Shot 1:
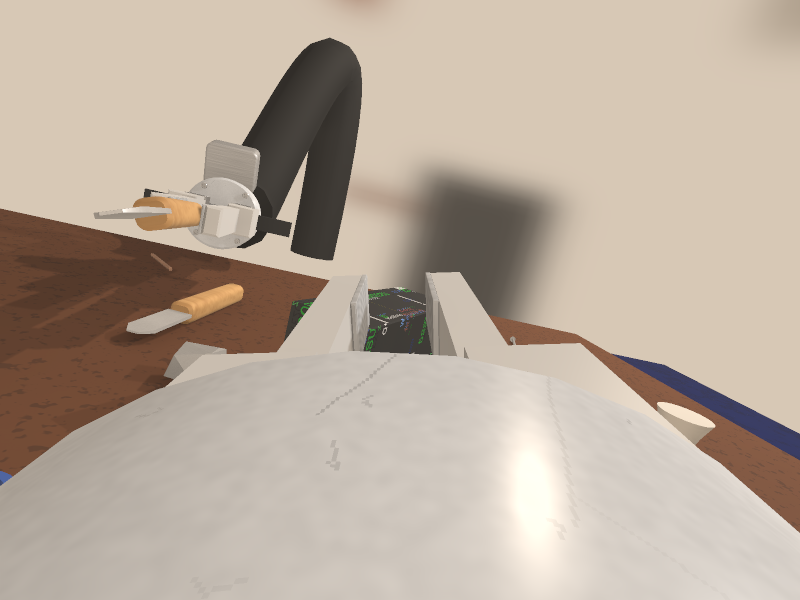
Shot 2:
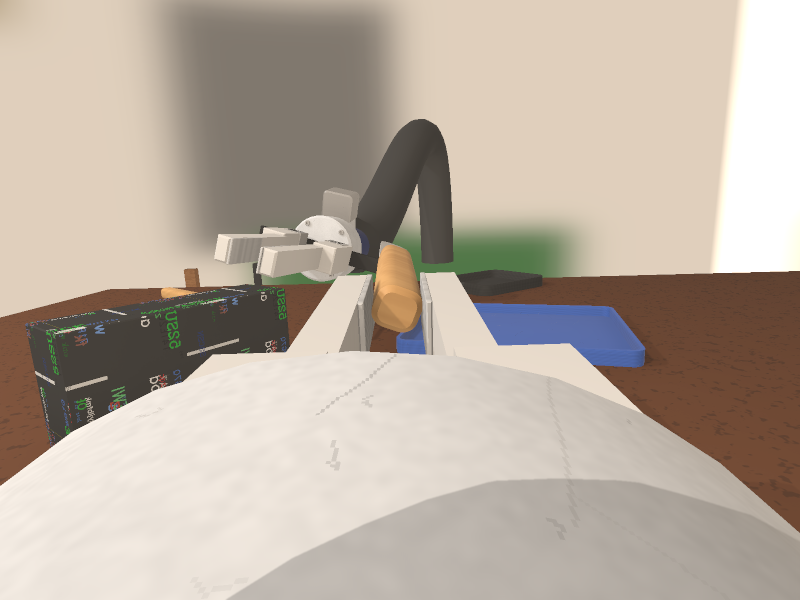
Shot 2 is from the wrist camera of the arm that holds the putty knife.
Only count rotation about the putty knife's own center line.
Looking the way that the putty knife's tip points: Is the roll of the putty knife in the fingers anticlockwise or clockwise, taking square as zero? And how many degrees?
Clockwise, 22 degrees
